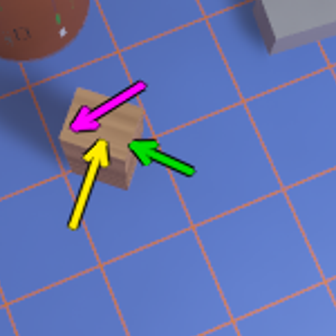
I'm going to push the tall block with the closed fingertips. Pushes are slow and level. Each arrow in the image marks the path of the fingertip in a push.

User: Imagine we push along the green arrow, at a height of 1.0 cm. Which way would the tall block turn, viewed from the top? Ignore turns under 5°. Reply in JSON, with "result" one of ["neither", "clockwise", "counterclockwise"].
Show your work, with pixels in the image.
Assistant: The push goes from [190, 171] to [134, 145].
In the image, it goes mostly left.
The center of mass is at [104, 142]. Projected to the push's height, it's at [106, 155].
The push's line passes above the center of mass.
Pushing left, above the center of mass, turns it counterclockwise.
Answer: {"result": "counterclockwise"}
